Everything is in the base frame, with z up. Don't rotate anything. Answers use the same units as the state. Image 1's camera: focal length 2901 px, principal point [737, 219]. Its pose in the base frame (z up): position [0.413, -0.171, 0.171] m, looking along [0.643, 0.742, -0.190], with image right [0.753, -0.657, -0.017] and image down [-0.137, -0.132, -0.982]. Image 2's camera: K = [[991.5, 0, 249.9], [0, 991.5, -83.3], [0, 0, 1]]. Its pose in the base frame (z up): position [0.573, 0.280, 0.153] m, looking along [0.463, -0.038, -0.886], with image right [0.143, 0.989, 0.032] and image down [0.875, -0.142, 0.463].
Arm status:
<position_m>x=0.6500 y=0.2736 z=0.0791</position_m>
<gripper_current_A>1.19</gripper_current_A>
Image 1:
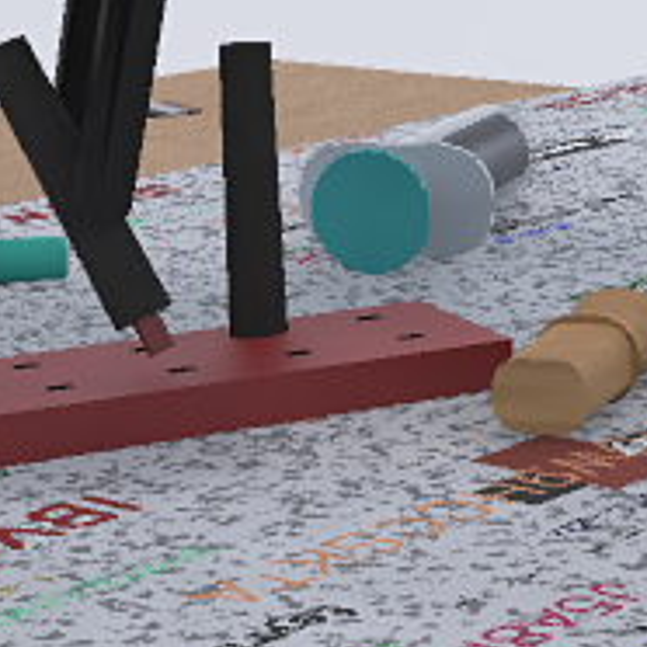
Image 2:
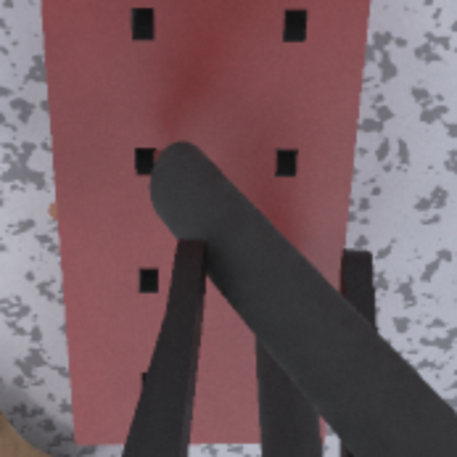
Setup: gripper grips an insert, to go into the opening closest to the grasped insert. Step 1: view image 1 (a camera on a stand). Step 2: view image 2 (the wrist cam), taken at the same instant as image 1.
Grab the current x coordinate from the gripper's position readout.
0.6500
